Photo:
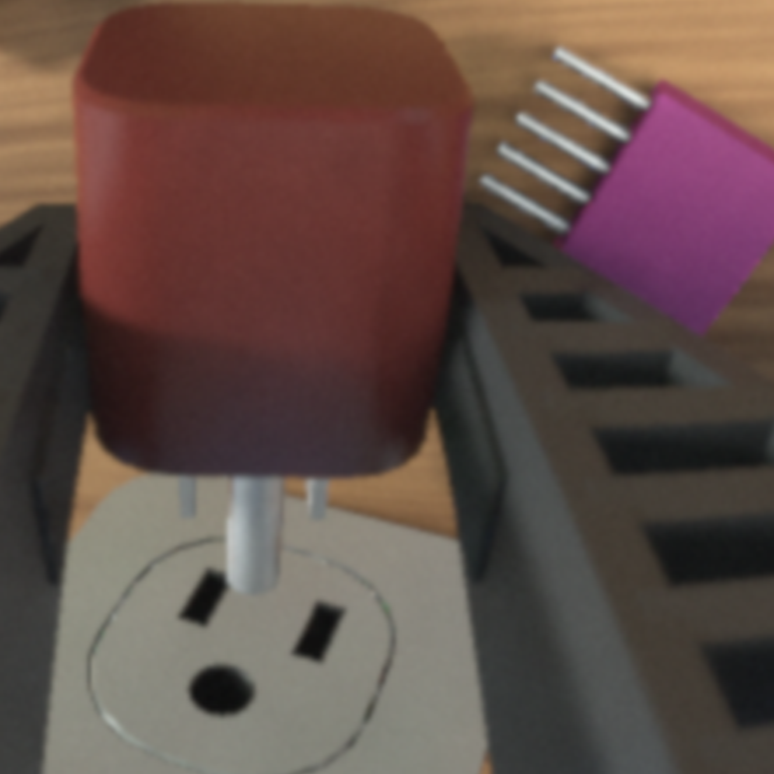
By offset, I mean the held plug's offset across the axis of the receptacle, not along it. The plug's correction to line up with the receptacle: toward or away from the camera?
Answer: Toward
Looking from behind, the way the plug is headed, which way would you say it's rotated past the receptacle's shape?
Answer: Counterclockwise.
